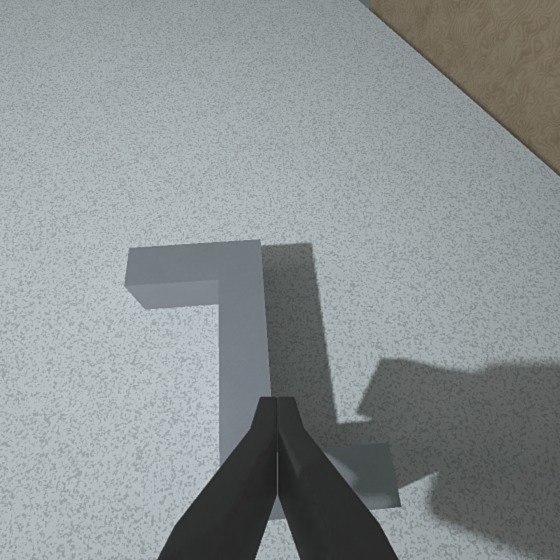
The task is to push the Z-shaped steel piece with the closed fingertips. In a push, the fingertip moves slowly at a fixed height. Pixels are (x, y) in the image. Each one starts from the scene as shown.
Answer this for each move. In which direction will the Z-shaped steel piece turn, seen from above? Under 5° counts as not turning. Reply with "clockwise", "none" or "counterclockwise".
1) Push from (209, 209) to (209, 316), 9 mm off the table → counterclockwise
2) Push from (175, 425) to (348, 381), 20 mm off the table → counterclockwise
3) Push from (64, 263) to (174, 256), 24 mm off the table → clockwise
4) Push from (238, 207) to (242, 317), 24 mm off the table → none
